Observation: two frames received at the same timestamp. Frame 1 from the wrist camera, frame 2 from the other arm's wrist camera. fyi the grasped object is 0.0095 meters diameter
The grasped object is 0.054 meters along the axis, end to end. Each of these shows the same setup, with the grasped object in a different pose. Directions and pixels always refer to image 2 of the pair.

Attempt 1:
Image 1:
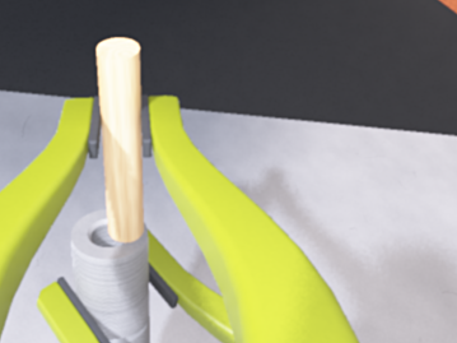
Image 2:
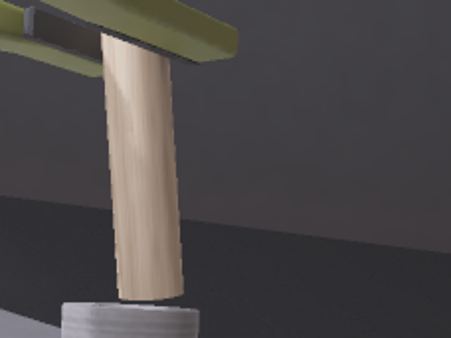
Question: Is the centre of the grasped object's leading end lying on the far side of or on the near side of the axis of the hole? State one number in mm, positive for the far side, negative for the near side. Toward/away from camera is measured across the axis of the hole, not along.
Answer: -4

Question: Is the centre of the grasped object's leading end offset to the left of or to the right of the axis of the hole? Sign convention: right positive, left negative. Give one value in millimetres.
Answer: 3
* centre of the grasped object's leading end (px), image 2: [151, 294]
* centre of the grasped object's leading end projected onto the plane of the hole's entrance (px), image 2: [150, 308]
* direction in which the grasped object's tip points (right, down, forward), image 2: [0.06, 1.00, 0.07]
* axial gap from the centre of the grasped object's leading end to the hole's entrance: 2 mm

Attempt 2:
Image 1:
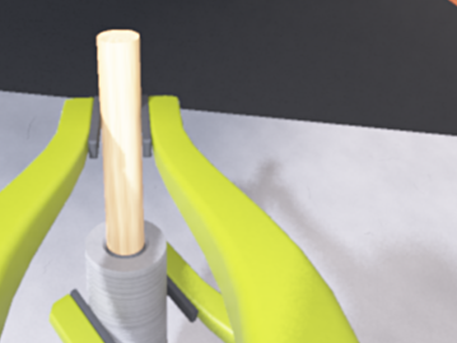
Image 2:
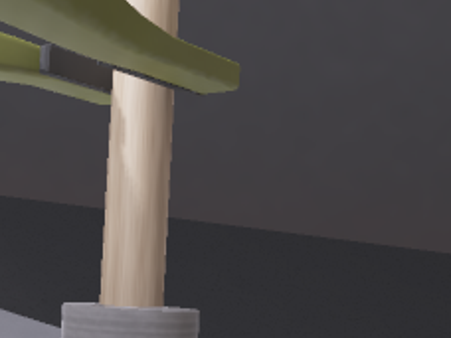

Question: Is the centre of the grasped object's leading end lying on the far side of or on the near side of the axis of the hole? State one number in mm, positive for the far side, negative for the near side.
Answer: 0

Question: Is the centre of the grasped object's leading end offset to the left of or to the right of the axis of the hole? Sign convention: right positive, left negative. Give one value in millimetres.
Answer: 0
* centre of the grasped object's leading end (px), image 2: [131, 305]
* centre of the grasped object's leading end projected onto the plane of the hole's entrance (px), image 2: [131, 306]
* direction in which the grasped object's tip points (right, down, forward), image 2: [-0.05, 1.00, -0.07]
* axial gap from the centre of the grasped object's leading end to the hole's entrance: 0 mm
